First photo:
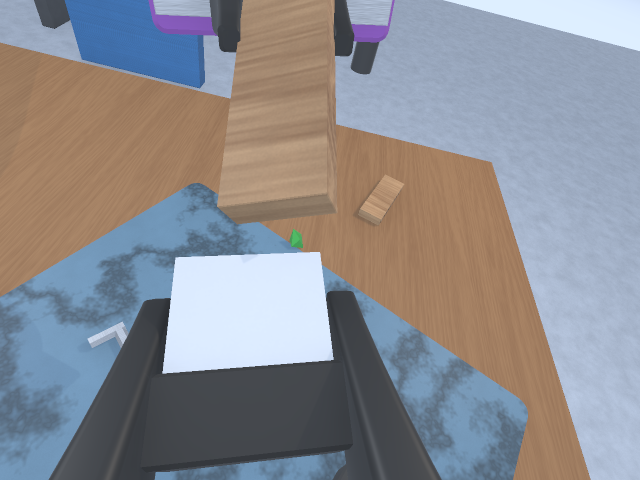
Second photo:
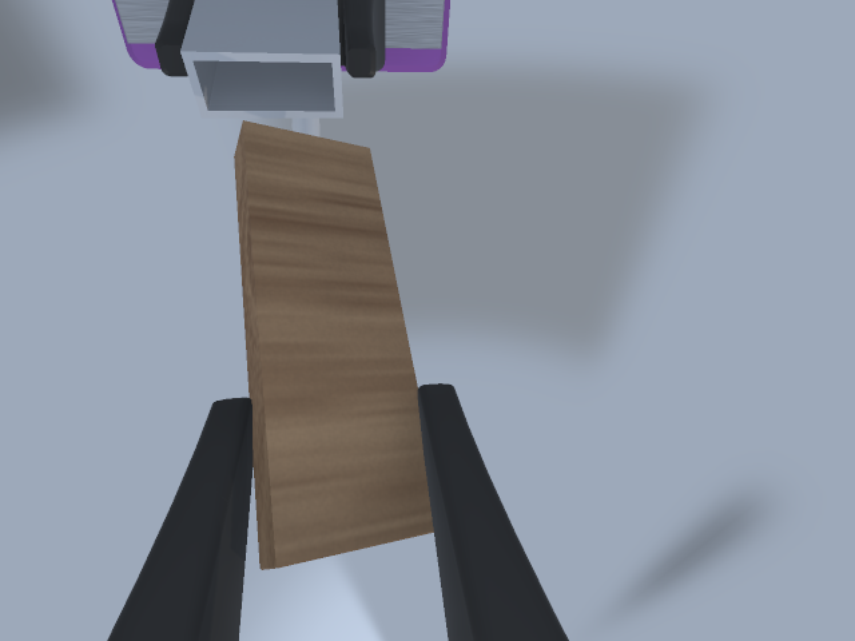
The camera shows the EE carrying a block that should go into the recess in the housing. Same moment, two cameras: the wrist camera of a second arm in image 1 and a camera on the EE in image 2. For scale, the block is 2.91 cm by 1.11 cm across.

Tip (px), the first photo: (277, 210)
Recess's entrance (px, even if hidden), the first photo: (251, 269)
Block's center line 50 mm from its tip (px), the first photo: (285, 66)
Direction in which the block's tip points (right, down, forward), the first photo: [-0.01, 0.93, -0.38]
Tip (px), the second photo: (303, 151)
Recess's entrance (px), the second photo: (268, 87)
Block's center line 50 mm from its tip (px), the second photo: (330, 349)
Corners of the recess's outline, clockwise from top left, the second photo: (192, 60), (331, 62), (335, 111), (207, 110)
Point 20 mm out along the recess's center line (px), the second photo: (263, 141)
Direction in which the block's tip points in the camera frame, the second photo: [-0.19, -0.90, 0.38]
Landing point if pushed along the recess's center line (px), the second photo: (304, 118)
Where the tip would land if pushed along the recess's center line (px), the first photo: (280, 253)
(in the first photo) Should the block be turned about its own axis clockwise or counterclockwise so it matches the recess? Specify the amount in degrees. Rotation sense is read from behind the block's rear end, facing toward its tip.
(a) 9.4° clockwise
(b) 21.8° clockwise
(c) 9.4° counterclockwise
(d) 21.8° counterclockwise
d
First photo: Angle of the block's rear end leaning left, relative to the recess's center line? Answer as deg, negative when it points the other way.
-5.4
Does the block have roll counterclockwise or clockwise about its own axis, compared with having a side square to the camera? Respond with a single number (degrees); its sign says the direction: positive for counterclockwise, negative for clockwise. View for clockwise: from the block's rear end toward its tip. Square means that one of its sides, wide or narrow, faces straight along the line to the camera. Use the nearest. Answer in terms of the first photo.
-22.3
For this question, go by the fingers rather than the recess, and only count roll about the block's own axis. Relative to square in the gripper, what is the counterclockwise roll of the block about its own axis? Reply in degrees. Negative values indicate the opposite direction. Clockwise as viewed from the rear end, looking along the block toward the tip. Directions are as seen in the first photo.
-22.3
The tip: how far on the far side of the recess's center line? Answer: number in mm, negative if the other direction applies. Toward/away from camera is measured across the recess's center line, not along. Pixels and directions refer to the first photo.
-8
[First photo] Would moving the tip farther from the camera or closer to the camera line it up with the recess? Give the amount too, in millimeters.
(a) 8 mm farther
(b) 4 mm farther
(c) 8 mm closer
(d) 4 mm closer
a
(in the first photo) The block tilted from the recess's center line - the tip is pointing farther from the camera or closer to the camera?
Farther
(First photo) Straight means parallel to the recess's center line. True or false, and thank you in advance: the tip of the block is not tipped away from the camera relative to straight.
False
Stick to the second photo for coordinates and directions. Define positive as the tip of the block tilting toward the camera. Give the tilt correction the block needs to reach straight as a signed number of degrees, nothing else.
-8.9
